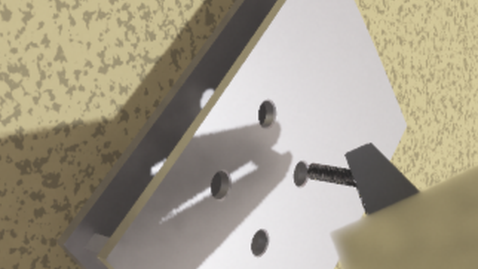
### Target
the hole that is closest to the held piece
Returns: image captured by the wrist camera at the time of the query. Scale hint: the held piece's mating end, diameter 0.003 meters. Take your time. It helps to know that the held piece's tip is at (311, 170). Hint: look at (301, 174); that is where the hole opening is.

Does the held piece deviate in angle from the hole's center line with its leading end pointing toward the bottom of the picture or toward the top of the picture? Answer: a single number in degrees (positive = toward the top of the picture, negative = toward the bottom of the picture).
1.1

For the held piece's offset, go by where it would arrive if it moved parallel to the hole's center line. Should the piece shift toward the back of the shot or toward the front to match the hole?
Toward the back

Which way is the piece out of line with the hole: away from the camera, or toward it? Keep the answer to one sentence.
It is out of line toward the camera.

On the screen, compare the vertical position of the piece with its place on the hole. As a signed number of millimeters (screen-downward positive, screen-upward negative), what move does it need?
+0.8 mm

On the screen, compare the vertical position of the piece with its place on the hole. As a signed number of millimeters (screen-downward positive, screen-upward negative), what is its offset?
-0.8 mm

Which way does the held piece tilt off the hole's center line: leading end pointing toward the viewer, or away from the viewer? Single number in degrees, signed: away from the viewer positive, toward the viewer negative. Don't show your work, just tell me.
-1.8

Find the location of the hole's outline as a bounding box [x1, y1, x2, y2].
[294, 161, 308, 186]

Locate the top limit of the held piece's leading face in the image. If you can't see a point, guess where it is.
(312, 162)

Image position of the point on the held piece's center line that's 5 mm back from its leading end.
(335, 175)

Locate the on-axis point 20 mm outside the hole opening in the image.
(396, 188)

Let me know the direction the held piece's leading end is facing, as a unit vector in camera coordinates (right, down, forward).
[-0.61, -0.13, 0.78]

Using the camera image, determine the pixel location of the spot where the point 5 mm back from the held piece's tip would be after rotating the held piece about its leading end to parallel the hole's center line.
(334, 174)

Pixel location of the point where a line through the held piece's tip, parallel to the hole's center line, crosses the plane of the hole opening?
(289, 167)

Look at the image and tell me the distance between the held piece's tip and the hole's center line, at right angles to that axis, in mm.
4.1
